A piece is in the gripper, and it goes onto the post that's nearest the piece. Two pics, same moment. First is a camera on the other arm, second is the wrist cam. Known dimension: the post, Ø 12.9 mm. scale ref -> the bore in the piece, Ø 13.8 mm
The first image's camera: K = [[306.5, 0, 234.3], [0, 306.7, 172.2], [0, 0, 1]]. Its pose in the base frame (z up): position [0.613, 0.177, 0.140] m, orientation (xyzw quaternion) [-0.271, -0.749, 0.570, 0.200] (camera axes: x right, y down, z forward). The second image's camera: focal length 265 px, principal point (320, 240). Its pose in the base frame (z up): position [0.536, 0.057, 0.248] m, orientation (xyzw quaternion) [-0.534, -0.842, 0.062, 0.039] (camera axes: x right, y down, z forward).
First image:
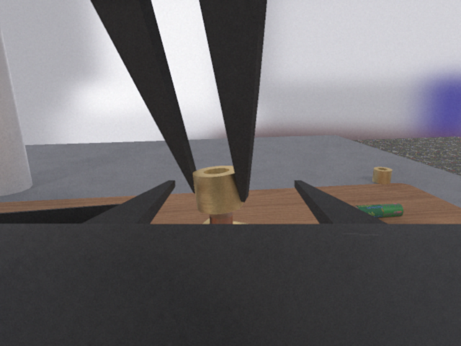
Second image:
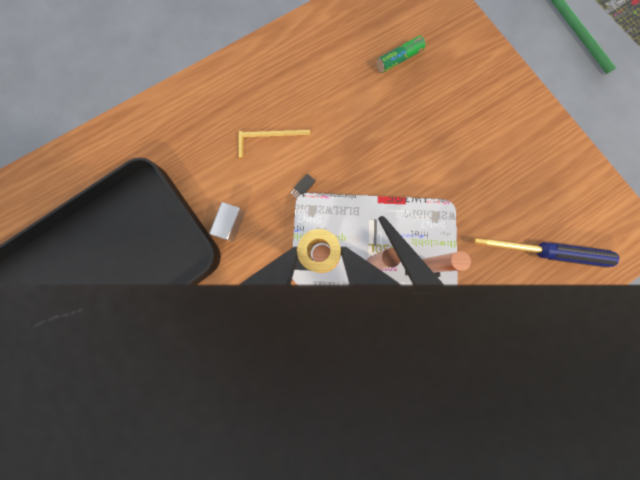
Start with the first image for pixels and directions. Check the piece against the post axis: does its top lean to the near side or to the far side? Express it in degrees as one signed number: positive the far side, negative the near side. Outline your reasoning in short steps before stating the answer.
If it were straight, the piece would be seen about 68° from end-on
It's seen about 71° from end-on
Its top leans 71 - 68 = 3° to the far side, so its leading end points to the near side
Answer: 3
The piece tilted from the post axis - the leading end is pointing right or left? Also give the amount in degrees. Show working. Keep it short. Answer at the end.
Leading end at (220, 206)
10 mm back along its center line: (218, 188)
If it were straight, that would be at (219, 188)
The difference has a component of 1.4 px left
At about 1.87 px/mm, that's 1.4 / 1.87 = 0.7 mm
Its top leans asin(0.7 / 10) = 4° that way, so its leading end points right
Answer: right, 4 degrees
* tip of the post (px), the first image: (221, 214)
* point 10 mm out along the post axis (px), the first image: (220, 196)
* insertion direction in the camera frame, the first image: [0.01, 0.96, 0.27]
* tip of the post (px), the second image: (322, 254)
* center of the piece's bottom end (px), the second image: (321, 253)
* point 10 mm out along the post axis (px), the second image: (322, 252)
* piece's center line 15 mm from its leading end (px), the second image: (319, 251)
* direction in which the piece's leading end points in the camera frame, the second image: [0.09, 0.15, 0.98]
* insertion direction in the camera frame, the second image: [0.00, 0.15, 0.99]
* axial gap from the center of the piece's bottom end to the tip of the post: 4.7 mm
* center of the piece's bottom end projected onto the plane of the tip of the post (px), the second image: (321, 254)
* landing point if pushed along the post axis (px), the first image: (220, 214)
